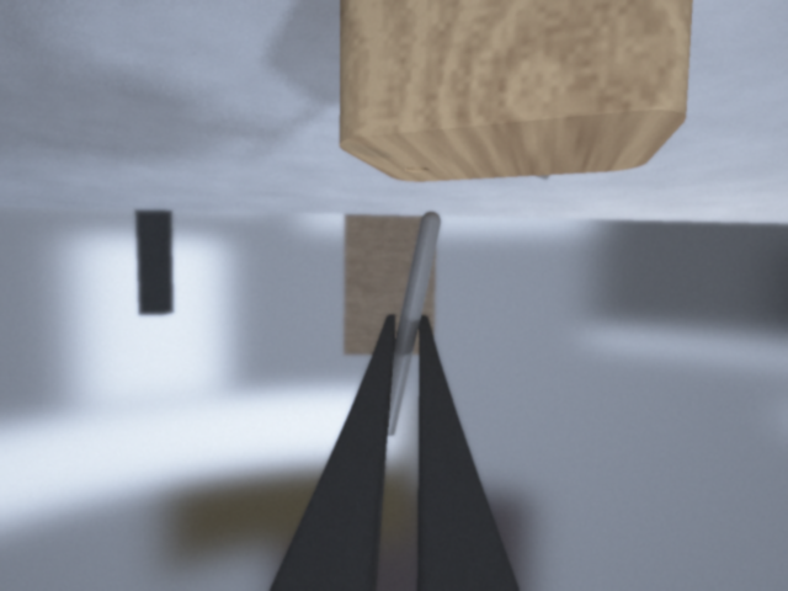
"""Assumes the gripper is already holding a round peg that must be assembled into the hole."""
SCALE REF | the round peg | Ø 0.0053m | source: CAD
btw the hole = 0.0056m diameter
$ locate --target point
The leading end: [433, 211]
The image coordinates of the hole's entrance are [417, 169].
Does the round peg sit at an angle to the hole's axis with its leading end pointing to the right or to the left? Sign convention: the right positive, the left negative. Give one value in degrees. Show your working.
Leading end at [433, 211]
50 mm back along its center line: [392, 399]
If it were straight, that would be at [429, 404]
The difference has a component of 37.2 px to the left
At about 3.81 px/mm, that's 37.2 / 3.81 = 9.8 mm
Its tail end leans asin(9.8 / 50) = 11° that way, so its leading end points to the right
Final answer: 11
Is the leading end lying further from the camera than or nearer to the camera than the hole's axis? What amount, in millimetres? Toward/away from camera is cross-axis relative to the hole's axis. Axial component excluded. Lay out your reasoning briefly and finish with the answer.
Leading end at [433, 211], hole at [417, 169]
Gap along the axis ≈ 10.5 mm
Pushed straight in, it lands at [433, 169]
Its miss has a component of 0.1 px nearer to the camera
Scale that way ≈ 0.88 px/mm
Offset = 0.1 / 0.88 = 0.1 mm
Final answer: 0.1 mm nearer
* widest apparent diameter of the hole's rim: 22 px
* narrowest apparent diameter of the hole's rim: 5 px
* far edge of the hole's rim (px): [417, 172]
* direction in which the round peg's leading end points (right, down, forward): [0.21, -0.98, -0.07]
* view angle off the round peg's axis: 83 degrees
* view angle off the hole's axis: 78 degrees
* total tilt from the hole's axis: 11 degrees
